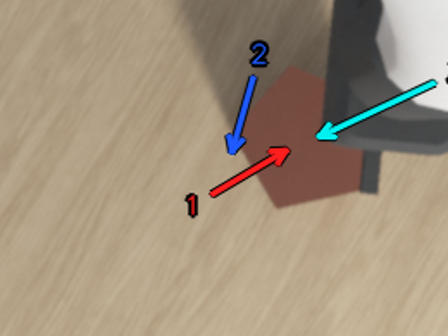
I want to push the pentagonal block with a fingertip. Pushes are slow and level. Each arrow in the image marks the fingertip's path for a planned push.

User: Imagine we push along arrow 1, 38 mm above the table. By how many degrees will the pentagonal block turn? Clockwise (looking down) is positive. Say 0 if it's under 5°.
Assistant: 0

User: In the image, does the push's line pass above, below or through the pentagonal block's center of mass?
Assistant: Through it

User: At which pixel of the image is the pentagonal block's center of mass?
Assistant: (303, 139)

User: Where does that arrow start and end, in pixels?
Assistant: From (212, 193) to (286, 150)
